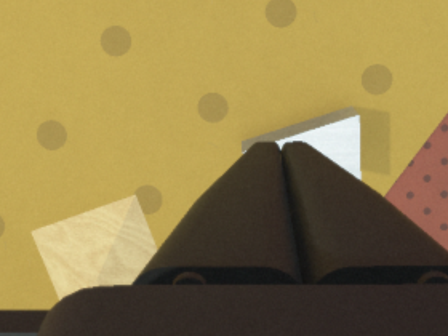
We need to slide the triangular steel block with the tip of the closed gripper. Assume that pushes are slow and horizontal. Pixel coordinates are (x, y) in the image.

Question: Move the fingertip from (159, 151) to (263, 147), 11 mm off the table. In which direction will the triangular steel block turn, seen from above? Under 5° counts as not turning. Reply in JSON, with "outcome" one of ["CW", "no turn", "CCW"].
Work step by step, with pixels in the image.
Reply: In the image, it goes mostly right.
The center of mass is at (317, 143).
The push's line passes through the center of mass.
Pushing right, through the center of mass, slides it with almost no turn.
Answer: {"outcome": "no turn"}
